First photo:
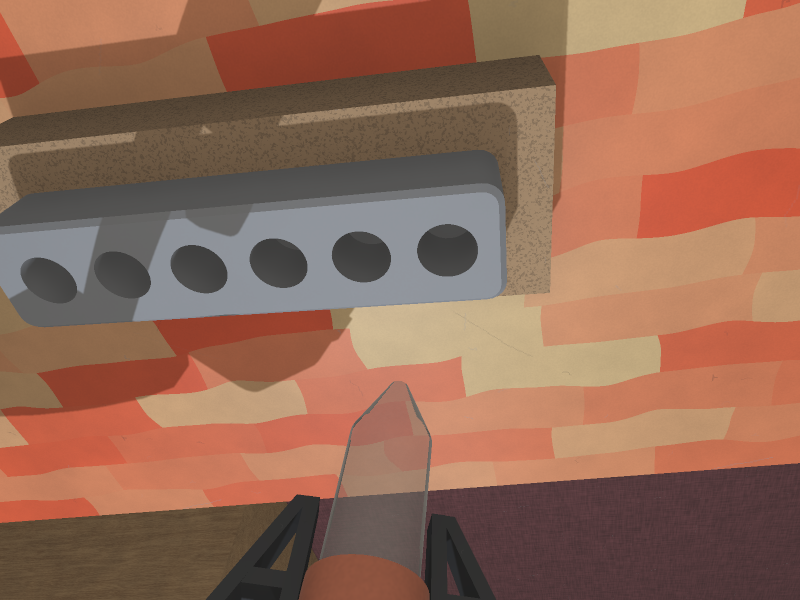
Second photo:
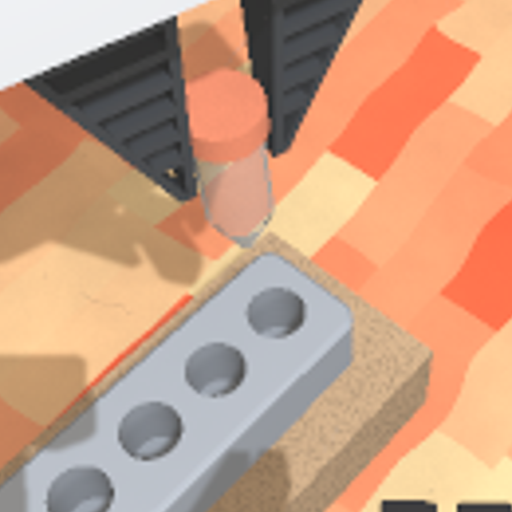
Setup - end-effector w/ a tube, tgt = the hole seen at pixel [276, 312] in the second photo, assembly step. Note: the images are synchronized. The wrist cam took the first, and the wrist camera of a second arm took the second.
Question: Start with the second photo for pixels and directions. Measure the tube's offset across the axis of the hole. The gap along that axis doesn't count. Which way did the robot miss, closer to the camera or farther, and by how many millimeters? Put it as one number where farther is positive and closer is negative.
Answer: -10 mm

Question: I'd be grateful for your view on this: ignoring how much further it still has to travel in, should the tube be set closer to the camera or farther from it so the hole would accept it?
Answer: farther

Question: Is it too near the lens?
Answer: Yes

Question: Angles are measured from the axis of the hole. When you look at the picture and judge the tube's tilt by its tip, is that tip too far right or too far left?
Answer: The tip is too far right.

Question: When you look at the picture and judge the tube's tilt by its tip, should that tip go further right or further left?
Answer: The tip should go further left.

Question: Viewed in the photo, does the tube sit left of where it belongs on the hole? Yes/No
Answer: Yes

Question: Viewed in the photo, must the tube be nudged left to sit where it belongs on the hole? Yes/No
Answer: No
